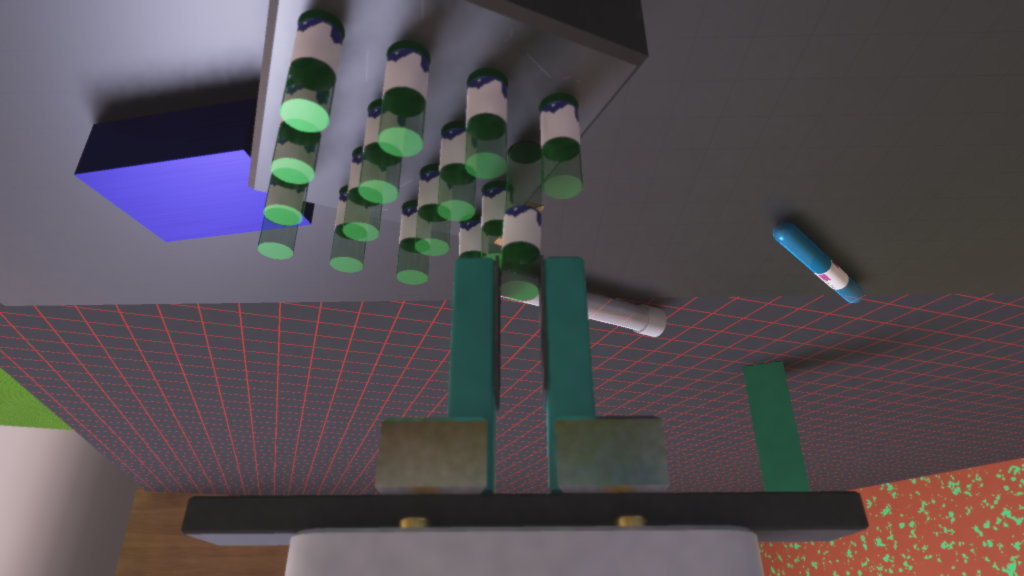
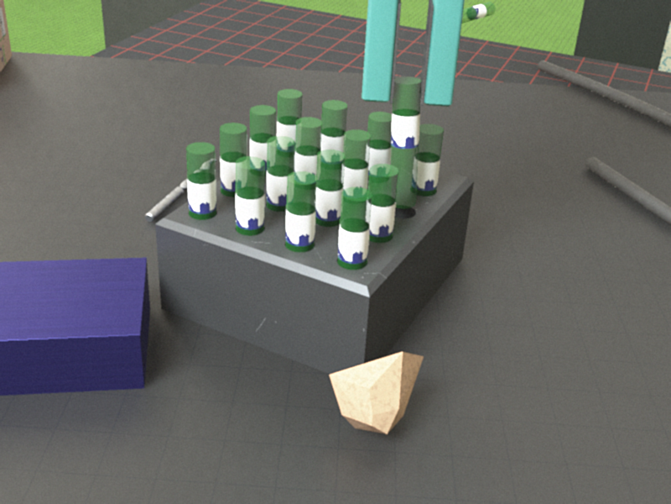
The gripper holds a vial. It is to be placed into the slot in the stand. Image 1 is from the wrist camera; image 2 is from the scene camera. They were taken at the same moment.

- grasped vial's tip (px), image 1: (526, 153)
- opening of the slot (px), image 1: (525, 152)
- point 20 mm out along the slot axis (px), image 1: (526, 220)
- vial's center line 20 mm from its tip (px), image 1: (522, 217)
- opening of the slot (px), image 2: (402, 211)
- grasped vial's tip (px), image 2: (402, 203)
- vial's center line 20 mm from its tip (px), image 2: (405, 144)
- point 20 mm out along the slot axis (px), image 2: (407, 154)
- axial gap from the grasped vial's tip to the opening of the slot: 2 mm
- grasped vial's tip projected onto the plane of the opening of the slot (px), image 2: (402, 208)
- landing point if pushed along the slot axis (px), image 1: (526, 147)

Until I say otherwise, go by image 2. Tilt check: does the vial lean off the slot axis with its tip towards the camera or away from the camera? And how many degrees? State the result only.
5 deg towards

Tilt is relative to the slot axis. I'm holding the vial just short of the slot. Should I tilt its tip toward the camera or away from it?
Away from the camera.

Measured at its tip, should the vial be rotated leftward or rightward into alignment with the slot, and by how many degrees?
Leftward, 3°

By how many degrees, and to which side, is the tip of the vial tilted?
3° to the right

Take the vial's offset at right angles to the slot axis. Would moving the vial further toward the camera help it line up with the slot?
Yes

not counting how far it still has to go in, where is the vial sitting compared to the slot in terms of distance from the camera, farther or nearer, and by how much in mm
farther, 2 mm
